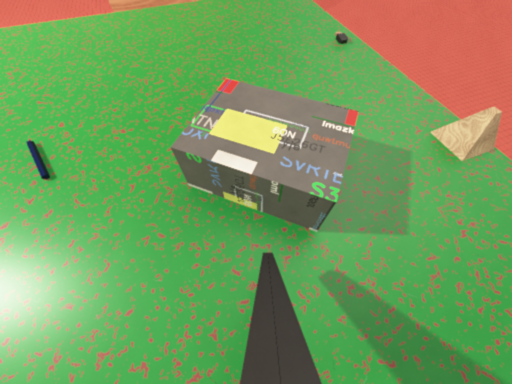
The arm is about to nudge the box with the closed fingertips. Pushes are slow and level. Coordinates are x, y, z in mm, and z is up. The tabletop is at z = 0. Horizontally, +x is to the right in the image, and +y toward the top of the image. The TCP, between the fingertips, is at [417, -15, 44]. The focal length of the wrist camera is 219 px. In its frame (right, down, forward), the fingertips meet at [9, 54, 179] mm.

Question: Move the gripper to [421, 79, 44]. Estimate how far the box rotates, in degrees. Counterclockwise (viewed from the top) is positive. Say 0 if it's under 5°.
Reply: 0

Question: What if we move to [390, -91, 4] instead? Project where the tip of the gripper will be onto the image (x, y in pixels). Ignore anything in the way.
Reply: [233, 367]

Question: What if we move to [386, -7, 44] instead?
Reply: [230, 248]

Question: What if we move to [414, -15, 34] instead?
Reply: [263, 260]
